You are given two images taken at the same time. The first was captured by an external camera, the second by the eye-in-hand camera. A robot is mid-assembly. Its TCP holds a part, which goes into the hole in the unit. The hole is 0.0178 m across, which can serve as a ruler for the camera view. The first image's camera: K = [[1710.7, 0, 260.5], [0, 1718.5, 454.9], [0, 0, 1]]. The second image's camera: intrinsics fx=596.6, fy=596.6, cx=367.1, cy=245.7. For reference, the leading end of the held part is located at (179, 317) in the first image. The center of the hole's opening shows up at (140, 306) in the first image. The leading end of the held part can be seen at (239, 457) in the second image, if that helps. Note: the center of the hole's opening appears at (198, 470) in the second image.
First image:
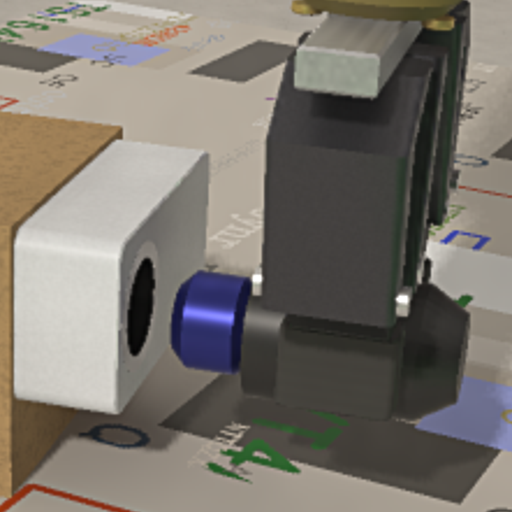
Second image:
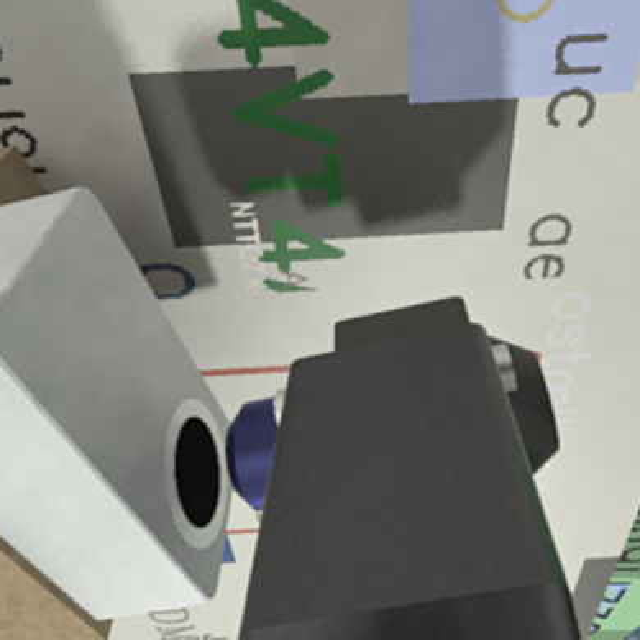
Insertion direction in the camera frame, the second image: [-0.97, 0.22, 0.10]
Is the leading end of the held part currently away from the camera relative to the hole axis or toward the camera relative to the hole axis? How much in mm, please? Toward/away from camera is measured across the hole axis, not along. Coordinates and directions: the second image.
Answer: 0 mm
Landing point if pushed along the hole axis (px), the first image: (140, 311)
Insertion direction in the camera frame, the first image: [-0.97, -0.15, 0.17]
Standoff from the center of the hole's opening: 7 mm
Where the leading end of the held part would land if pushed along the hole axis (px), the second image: (199, 465)
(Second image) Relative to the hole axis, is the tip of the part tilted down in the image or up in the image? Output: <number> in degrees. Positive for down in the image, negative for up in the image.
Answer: 0
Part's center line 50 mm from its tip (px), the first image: (459, 358)
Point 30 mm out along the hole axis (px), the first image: (306, 331)
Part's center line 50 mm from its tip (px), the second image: (540, 400)
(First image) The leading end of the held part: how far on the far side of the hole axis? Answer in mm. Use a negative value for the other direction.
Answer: 0
